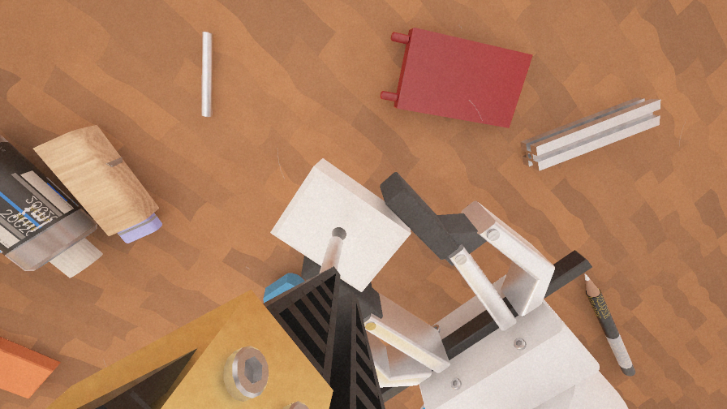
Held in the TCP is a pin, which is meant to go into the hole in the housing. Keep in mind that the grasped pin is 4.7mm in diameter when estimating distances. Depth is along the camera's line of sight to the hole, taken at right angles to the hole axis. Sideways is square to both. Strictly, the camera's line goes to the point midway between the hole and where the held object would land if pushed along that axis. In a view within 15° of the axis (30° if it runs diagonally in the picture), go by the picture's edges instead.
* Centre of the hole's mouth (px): (339, 234)
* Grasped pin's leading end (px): (336, 242)
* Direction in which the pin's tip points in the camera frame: [0.06, -0.43, 0.90]
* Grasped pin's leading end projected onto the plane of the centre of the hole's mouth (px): (340, 231)
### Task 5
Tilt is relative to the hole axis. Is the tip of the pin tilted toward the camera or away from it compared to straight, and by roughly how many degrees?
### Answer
Toward the camera, 5.9°
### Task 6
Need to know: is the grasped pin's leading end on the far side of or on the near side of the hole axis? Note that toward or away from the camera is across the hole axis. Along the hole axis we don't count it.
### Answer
Near side
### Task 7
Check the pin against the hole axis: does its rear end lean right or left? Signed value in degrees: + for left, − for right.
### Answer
-3.4
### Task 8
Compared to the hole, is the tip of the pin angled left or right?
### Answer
Left.
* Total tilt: 6.8°
